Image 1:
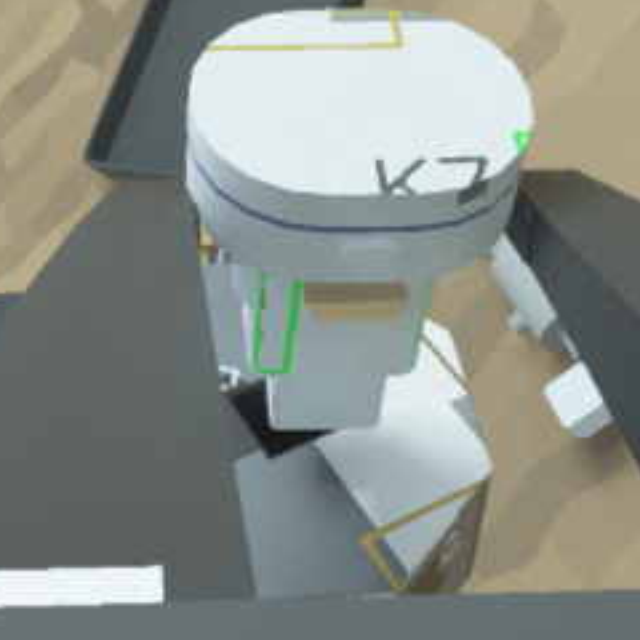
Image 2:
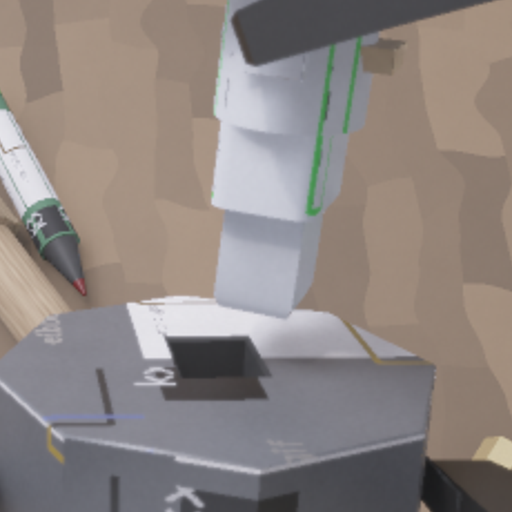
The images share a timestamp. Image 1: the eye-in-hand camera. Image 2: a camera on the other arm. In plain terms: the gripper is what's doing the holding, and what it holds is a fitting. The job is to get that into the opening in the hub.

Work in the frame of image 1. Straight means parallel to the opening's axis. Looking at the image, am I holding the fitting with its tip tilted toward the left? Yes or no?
Yes
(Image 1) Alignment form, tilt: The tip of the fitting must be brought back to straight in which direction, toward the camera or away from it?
The tip must be brought back 4° toward the camera.
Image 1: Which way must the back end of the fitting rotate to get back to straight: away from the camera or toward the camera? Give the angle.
Away from the camera, 4°
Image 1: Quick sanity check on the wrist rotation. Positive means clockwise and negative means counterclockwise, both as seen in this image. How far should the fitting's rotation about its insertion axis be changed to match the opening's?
-25°
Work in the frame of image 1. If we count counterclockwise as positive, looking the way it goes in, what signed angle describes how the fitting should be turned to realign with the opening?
25°
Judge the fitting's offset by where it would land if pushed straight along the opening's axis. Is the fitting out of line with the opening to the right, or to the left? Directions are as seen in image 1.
right
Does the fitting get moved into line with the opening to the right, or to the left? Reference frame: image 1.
left
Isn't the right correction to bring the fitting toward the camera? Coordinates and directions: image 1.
No
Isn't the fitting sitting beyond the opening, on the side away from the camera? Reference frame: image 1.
No
